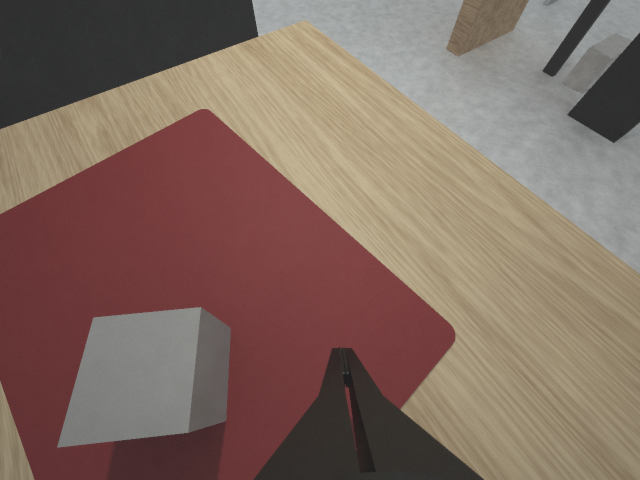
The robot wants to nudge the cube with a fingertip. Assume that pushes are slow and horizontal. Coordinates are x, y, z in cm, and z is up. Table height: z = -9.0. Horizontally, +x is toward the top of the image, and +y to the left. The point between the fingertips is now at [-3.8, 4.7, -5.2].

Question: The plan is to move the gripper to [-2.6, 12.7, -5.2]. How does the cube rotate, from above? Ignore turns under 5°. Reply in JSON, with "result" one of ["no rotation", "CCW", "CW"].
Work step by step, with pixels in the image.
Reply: The push goes from [341, 353] to [192, 329].
In the image, it goes mostly left.
The center of mass is at [164, 373]. Projected to the push's height, it's at [153, 372].
The push's line passes above the center of mass.
Pushing left, above the center of mass, turns it counterclockwise.
Answer: {"result": "CCW"}

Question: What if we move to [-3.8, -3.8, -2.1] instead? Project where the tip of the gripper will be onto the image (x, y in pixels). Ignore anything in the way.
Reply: [551, 344]
